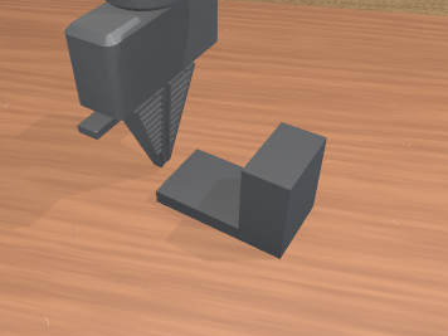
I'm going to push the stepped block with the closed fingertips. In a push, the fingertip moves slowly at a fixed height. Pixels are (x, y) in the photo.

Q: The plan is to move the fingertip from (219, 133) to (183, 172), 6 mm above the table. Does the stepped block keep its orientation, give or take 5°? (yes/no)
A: no
